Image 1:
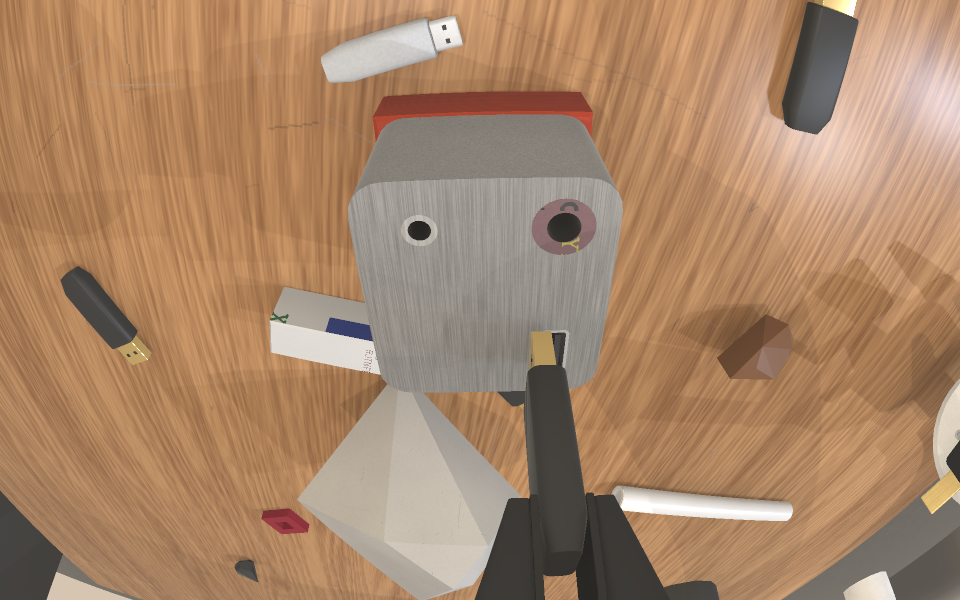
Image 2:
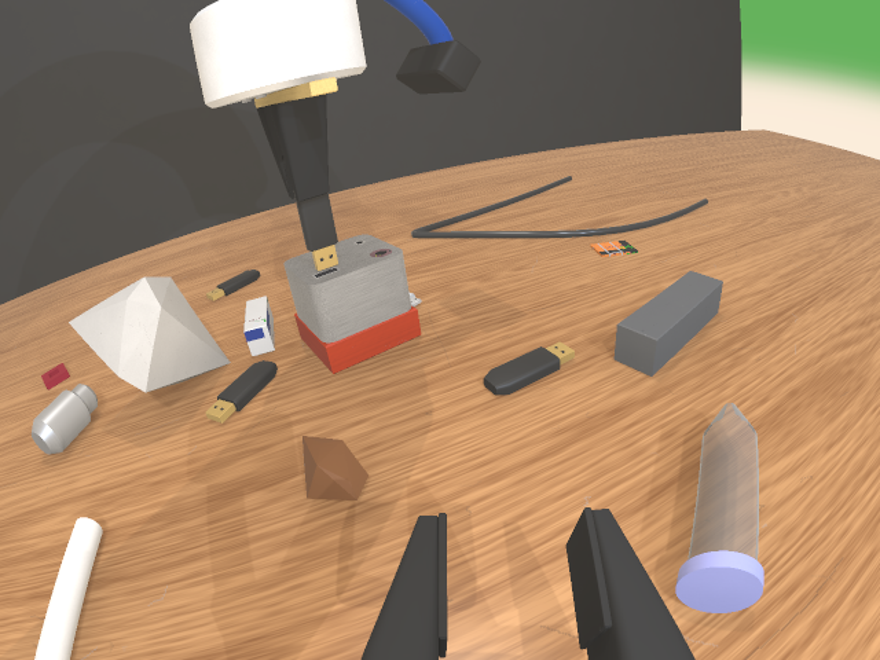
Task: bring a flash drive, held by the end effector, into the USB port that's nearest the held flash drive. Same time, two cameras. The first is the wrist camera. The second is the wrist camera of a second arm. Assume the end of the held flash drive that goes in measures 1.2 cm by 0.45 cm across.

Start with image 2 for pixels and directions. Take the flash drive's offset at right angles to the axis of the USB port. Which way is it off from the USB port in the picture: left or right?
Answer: Right

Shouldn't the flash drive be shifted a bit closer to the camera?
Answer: Yes
